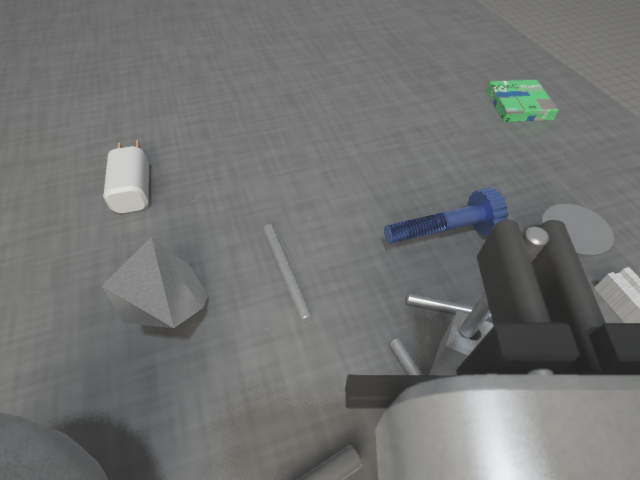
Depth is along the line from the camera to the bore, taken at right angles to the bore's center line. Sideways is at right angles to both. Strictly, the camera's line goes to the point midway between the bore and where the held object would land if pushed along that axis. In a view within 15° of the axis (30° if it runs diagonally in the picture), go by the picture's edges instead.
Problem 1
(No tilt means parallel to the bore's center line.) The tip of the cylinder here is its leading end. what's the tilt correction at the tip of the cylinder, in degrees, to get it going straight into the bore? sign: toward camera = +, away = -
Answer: +3°

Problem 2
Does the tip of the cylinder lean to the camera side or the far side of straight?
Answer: It leans to the far side, by 3°.

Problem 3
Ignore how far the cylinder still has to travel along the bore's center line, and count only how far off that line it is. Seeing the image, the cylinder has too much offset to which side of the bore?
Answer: The left

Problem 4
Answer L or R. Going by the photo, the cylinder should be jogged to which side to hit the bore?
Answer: R

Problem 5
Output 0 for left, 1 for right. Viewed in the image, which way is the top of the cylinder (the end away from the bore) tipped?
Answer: 1
